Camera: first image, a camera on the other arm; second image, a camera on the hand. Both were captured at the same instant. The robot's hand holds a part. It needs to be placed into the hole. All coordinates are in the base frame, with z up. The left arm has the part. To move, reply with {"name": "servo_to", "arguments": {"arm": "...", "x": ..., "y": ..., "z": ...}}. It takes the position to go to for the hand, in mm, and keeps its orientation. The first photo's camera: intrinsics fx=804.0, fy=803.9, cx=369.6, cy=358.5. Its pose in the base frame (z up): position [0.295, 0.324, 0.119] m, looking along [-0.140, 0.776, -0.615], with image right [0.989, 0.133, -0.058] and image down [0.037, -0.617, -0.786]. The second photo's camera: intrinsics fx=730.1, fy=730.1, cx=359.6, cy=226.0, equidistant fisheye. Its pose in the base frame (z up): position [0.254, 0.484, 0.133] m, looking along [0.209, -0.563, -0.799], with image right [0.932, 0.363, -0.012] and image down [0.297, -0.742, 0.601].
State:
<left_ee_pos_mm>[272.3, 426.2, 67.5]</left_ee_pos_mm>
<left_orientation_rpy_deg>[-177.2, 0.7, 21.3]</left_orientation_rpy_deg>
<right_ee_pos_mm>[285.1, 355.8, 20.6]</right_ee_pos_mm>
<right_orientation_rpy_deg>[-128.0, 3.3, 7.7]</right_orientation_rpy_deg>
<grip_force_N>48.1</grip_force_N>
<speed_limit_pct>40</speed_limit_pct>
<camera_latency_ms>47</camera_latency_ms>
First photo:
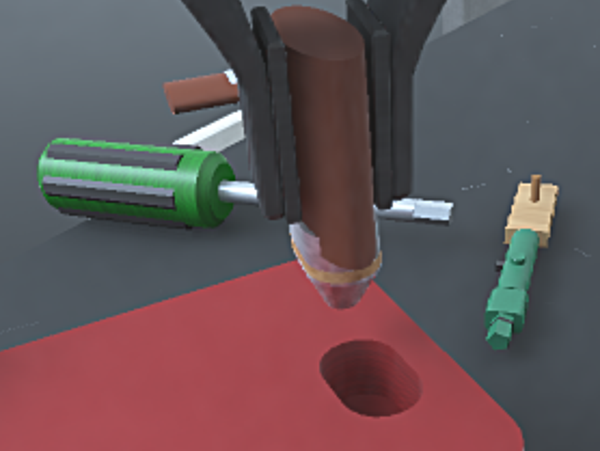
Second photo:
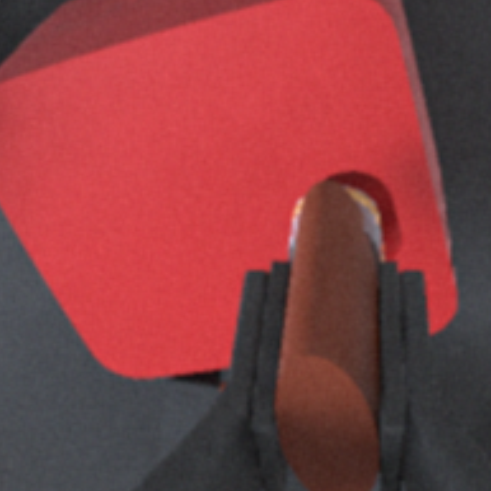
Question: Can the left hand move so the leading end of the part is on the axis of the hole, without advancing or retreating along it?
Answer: {"name": "servo_to", "arguments": {"arm": "left", "x": 277.6, "y": 418.2, "z": 67.5}}
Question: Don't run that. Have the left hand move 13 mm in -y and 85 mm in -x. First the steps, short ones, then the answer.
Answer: Now at [272.3, 426.2, 67.5]
Move by [-85.0, -13.0, 0.0]
x: 272.3 - 85.0 = 187.3
y: 426.2 - 13.0 = 413.2
z: 67.5 + 0.0 = 67.5
Final answer: {"name": "servo_to", "arguments": {"arm": "left", "x": 187.3, "y": 413.2, "z": 67.5}}
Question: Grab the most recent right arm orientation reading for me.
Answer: [-128.0, 3.3, 7.7]
